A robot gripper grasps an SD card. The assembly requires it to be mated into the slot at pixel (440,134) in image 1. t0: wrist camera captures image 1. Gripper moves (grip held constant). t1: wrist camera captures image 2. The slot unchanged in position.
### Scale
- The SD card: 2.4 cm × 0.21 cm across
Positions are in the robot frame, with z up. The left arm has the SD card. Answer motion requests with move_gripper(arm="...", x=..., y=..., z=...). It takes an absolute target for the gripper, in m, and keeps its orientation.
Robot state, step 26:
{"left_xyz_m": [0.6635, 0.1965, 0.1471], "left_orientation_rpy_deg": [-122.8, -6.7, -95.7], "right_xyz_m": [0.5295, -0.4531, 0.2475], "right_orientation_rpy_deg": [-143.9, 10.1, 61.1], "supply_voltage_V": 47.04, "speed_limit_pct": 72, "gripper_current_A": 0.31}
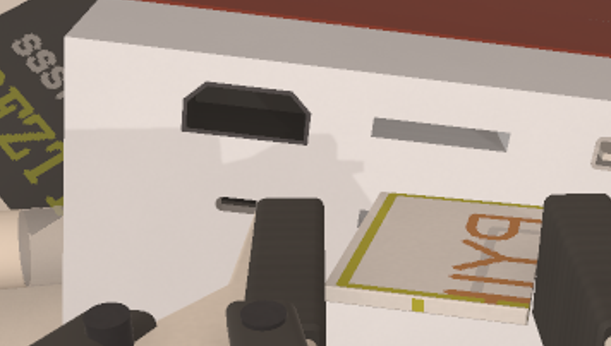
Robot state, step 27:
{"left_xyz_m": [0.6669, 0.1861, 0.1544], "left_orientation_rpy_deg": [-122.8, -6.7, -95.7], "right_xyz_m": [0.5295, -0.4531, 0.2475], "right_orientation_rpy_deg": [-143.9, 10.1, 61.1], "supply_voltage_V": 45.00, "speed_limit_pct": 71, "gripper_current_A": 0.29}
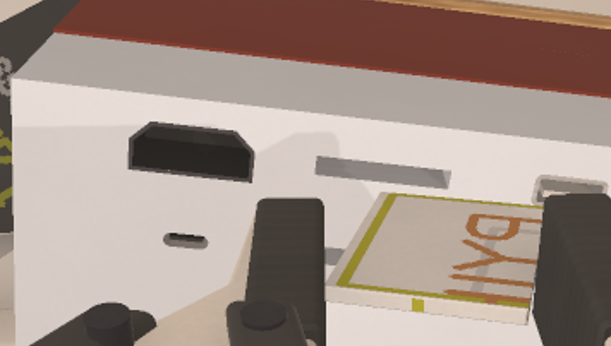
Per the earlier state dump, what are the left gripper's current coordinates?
[0.6669, 0.1861, 0.1544]

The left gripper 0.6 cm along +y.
move_gripper(arm="left", x=0.6669, y=0.1921, z=0.1544)

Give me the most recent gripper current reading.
0.29 A
